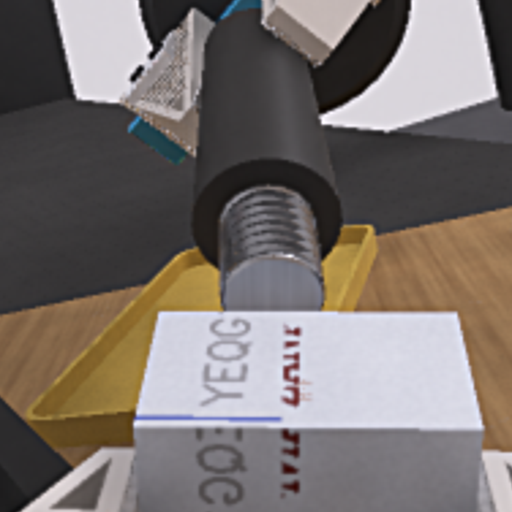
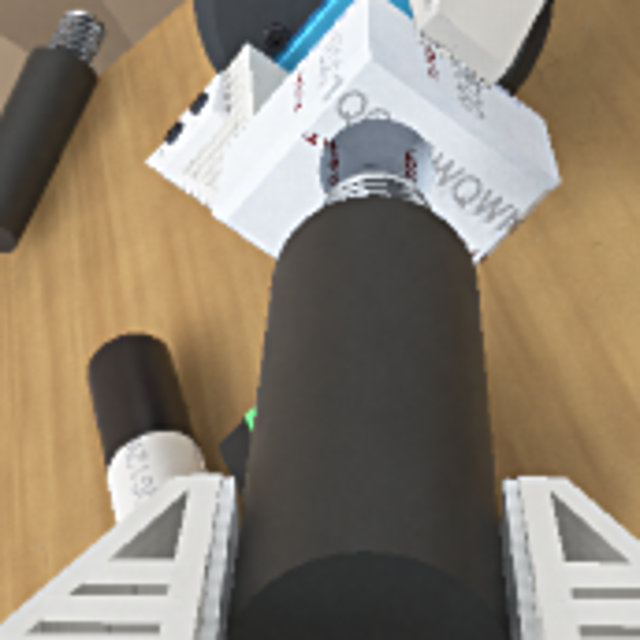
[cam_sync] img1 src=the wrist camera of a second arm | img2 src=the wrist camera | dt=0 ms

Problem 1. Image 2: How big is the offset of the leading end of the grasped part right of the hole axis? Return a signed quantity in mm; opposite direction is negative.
-0.2
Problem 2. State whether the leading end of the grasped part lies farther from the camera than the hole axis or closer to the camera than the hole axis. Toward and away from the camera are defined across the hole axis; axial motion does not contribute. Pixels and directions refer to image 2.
closer
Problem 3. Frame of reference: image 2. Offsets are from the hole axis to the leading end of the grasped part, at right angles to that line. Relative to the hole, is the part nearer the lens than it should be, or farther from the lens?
Nearer
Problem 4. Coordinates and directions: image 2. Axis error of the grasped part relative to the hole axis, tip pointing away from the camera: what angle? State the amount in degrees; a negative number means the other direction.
7
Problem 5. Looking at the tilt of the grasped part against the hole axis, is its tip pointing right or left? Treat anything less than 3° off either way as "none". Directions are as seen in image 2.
none
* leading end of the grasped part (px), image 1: (273, 299)
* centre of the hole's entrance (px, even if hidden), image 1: (280, 393)
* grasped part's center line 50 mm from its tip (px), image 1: (259, 130)
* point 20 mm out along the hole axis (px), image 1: (284, 304)
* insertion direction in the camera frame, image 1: [-0.02, 0.36, -0.93]
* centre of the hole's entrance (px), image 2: (377, 170)
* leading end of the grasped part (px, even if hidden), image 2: (376, 224)
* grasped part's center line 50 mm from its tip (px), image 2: (372, 433)
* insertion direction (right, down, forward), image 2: [0.01, -0.34, 0.94]
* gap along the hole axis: 18.8 mm
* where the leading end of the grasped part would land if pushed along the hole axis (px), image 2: (375, 157)
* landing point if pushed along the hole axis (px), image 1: (268, 383)
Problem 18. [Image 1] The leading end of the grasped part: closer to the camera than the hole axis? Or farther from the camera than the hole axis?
closer
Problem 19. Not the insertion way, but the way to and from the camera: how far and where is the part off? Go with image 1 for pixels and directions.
1.5 mm too close to the camera
